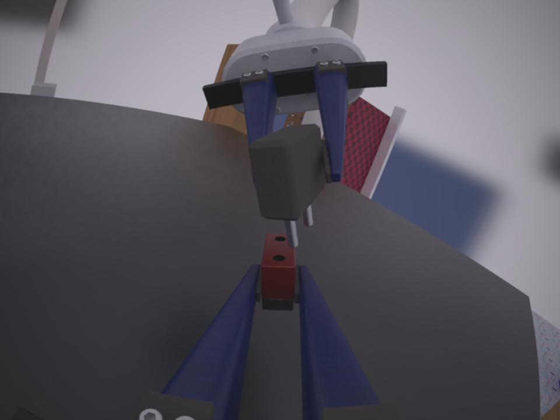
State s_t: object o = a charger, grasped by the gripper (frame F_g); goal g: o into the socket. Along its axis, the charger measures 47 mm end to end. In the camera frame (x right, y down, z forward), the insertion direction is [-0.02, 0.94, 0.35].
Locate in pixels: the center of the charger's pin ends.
(301, 234)
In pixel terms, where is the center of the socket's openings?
(279, 247)
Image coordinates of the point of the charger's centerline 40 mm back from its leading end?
(289, 147)
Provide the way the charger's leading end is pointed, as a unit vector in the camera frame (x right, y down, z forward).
[0.15, 0.90, 0.40]
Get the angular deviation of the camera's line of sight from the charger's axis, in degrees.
61 degrees
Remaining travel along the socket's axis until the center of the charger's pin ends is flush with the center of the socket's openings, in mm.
7.3 mm
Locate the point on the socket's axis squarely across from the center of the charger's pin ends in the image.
(279, 233)
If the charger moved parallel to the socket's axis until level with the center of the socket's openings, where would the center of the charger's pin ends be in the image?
(300, 248)
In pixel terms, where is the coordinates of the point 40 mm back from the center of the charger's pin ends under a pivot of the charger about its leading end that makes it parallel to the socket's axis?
(305, 145)
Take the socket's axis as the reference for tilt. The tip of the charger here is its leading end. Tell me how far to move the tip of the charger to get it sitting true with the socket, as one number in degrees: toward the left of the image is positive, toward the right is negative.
9°
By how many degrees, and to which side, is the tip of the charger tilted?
9° to the right
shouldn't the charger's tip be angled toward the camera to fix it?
yes
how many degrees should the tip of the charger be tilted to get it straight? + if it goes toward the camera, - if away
+4°
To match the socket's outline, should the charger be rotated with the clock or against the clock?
against
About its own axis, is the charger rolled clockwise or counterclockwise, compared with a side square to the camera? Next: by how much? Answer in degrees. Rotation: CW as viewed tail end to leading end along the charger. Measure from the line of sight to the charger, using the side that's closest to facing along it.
Clockwise, 25 degrees
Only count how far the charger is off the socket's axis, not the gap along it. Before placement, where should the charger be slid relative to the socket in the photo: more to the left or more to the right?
It should be slid more to the left.
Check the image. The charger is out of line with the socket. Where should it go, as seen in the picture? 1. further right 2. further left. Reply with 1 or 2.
2
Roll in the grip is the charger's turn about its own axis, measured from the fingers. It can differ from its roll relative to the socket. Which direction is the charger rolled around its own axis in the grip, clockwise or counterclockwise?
Clockwise
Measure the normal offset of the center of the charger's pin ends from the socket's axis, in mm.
9.8 mm
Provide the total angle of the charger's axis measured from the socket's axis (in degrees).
10 degrees
